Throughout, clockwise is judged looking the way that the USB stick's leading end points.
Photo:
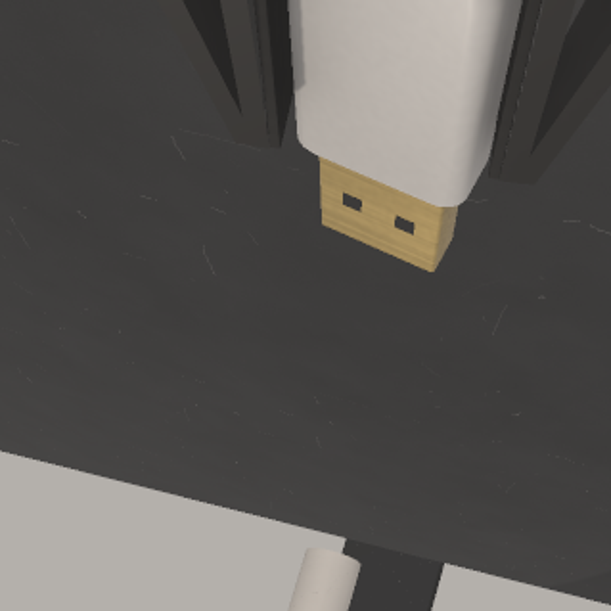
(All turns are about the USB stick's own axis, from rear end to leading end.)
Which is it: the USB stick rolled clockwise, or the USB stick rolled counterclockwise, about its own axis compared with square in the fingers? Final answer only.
clockwise

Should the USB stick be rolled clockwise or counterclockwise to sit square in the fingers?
counterclockwise
